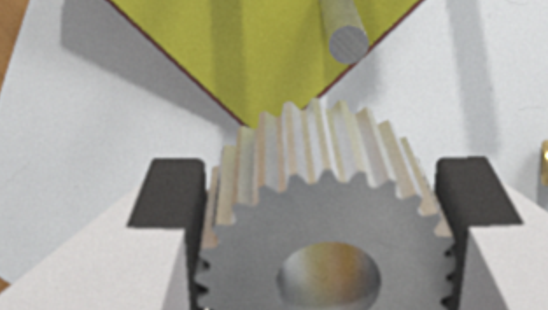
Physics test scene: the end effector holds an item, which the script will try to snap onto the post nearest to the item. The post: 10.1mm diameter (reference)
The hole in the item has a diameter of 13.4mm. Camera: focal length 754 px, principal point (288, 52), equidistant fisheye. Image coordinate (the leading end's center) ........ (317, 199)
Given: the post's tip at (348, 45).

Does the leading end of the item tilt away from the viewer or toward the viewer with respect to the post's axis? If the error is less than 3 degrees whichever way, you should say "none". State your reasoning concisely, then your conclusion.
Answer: Leading end at (317, 199)
20 mm back along its center line: (326, 274)
If it were straight, that would be at (323, 272)
The difference has a component of 2.6 px away from the viewer
At about 6.45 px/mm, that's 2.6 / 6.45 = 0.4 mm
Its back end leans asin(0.4 / 20) = 1° that way, so its leading end points toward the viewer
=> none

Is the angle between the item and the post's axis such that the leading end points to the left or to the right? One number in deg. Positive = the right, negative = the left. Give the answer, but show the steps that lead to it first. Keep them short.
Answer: Leading end at (317, 199)
20 mm back along its center line: (326, 274)
If it were straight, that would be at (323, 272)
The difference has a component of 3.4 px to the right
At about 7.84 px/mm, that's 3.4 / 7.84 = 0.4 mm
Its back end leans asin(0.4 / 20) = 1° that way, so its leading end points to the left
=> -1
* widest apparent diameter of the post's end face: 40 px
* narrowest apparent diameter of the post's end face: 38 px
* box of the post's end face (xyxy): [328, 25, 368, 63]
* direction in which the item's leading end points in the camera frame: [-0.03, -0.30, 0.95]
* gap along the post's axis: 81.1 mm
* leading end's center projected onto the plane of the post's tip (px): (304, 47)
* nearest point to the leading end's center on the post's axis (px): (391, 195)
